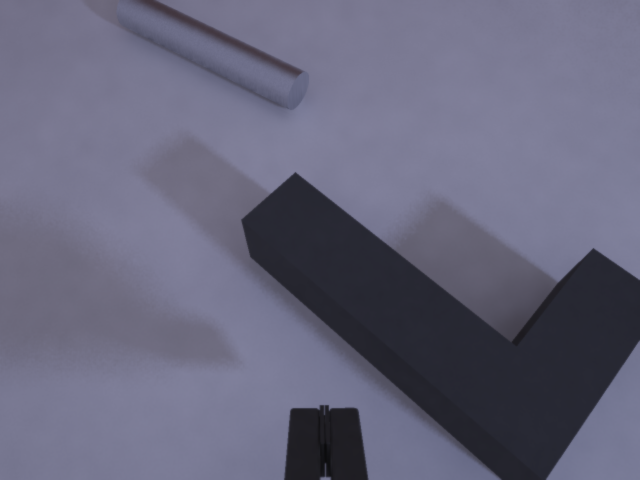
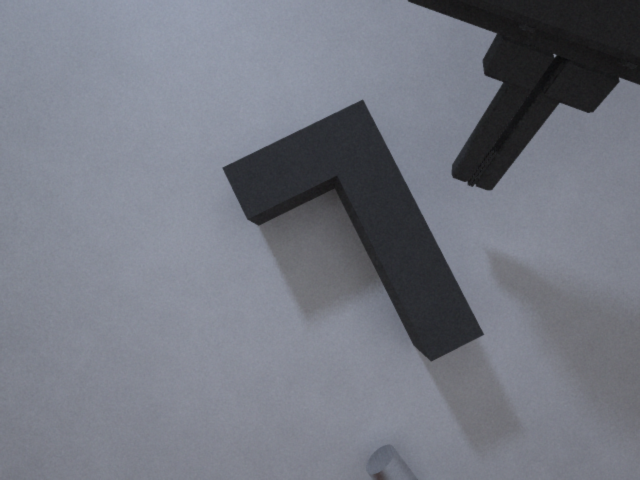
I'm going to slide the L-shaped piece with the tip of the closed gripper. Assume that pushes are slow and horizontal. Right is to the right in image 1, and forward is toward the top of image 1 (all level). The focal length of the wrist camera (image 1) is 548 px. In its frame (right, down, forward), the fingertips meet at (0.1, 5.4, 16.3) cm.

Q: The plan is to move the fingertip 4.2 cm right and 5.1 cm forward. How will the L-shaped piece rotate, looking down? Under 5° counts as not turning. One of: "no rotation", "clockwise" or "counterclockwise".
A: clockwise

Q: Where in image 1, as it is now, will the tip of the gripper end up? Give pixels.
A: (446, 266)

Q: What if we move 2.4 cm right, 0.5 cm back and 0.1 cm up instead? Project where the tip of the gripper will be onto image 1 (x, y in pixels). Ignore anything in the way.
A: (406, 438)

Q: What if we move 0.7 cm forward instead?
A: (324, 395)

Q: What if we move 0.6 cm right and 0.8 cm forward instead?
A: (345, 393)
